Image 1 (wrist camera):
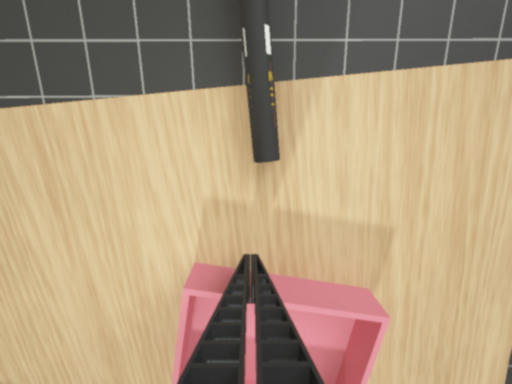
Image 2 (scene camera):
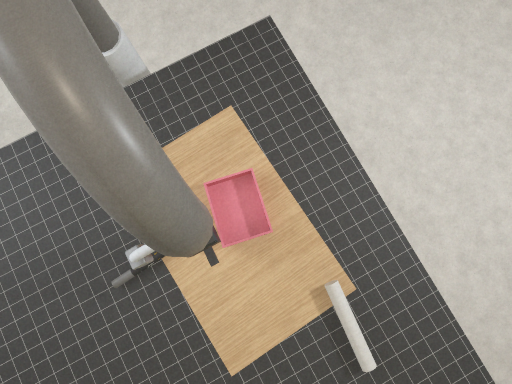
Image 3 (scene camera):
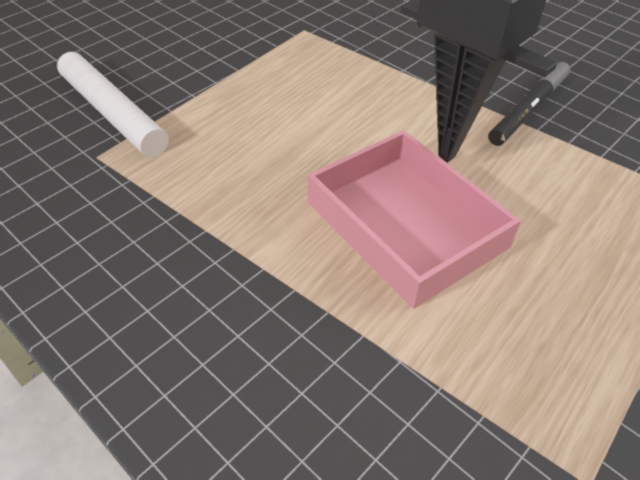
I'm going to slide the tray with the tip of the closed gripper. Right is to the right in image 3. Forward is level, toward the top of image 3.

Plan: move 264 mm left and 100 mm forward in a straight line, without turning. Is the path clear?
No
